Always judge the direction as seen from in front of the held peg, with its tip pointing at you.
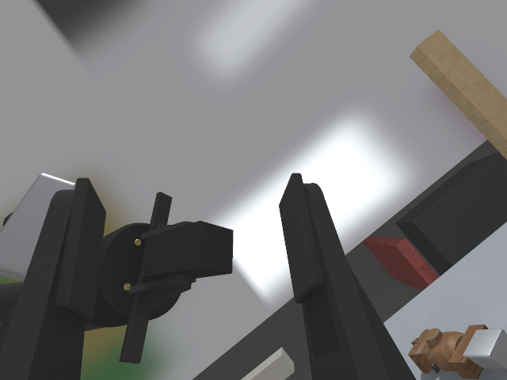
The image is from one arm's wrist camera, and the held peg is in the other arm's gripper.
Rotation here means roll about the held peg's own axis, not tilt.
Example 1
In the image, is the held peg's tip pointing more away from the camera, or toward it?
Toward
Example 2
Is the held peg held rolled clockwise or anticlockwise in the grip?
Anticlockwise
